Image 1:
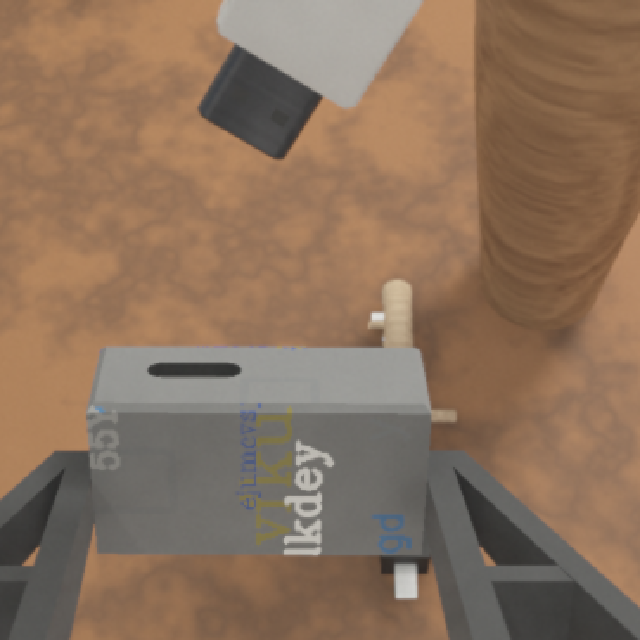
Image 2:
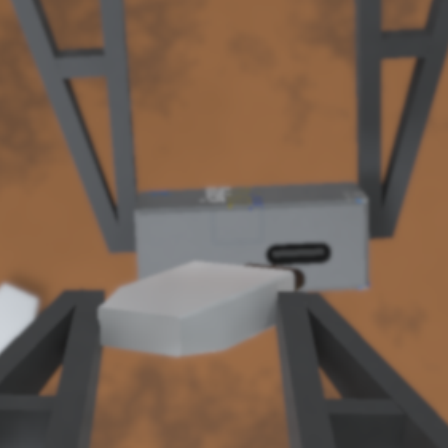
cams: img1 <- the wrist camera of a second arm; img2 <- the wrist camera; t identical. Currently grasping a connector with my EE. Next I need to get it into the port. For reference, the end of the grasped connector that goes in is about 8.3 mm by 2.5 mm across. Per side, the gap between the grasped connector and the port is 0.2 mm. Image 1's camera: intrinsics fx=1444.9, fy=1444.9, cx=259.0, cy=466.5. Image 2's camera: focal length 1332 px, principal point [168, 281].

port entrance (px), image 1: [194, 370]
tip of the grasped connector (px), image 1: [240, 135]
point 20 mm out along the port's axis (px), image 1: [188, 161]
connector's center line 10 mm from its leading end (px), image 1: [303, 30]
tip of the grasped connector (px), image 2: [273, 276]
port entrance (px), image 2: [298, 253]
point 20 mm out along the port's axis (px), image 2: [311, 288]
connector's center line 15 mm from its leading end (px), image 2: [207, 303]
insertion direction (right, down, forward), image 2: [0.02, -0.22, 0.97]
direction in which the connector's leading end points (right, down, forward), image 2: [0.53, -0.19, 0.83]
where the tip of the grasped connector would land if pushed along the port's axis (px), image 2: [264, 237]
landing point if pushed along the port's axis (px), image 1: [242, 382]
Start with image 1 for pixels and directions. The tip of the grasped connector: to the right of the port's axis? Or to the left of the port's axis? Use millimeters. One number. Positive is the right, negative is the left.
+4.3
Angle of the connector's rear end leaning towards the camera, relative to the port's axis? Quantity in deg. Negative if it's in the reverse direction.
+3
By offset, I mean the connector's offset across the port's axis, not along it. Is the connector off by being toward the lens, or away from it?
Toward the lens, 2.6 mm.
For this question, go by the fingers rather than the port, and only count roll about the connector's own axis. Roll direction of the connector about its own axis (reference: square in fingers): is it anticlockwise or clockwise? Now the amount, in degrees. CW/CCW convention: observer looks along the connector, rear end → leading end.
anticlockwise, 2°
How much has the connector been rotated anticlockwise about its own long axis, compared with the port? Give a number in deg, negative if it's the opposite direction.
-1
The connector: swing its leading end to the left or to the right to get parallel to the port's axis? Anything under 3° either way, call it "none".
right
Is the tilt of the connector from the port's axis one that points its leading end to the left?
yes
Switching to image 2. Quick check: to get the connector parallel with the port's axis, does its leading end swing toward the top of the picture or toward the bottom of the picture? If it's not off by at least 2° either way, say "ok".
ok
